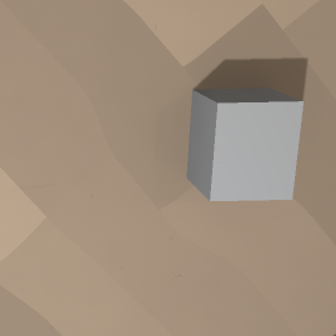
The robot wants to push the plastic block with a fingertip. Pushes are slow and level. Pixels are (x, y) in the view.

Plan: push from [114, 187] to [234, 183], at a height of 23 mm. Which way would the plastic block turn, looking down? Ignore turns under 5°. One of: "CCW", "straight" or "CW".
CCW

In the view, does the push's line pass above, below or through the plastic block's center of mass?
Below it

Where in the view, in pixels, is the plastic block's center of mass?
[240, 142]
